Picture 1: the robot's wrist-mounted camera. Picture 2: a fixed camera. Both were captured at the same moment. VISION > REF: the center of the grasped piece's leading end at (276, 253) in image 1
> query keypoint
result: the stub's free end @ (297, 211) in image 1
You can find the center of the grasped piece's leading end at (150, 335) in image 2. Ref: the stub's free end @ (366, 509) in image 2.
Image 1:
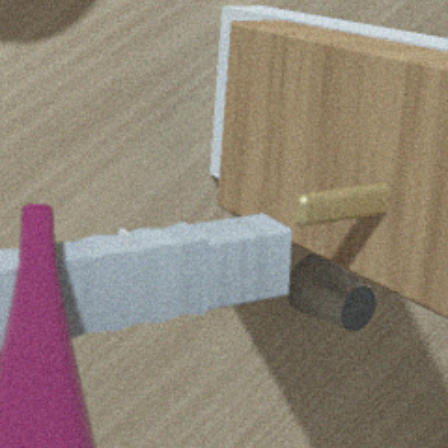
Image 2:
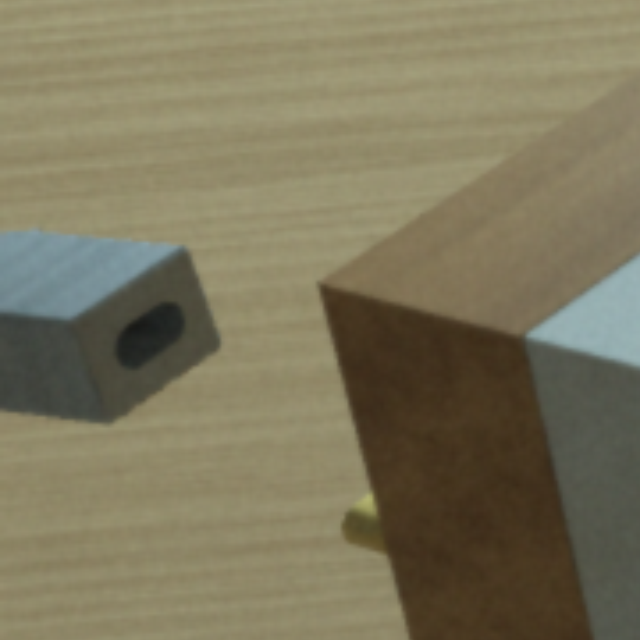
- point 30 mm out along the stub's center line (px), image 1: (147, 233)
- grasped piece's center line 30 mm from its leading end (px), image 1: (94, 284)
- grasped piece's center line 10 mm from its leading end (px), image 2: (38, 322)
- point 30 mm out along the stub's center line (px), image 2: (32, 409)
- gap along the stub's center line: 14 mm
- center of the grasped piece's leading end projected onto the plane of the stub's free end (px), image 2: (309, 379)
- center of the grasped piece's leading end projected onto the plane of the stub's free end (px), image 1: (343, 241)
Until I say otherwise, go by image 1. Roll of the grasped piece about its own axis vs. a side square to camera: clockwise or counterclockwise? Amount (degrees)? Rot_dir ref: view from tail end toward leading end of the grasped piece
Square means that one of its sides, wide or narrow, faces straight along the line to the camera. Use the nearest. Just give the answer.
clockwise, 27°
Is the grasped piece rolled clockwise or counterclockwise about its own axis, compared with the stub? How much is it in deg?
0°
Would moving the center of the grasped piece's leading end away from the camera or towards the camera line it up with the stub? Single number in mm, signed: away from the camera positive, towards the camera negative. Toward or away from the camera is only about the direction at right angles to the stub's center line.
9
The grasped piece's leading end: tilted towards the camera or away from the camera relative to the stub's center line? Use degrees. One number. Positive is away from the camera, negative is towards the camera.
-7
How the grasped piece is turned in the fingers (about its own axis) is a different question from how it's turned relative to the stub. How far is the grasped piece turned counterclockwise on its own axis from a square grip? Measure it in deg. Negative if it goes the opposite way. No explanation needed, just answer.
0
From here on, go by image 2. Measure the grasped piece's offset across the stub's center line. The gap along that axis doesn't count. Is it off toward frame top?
Yes
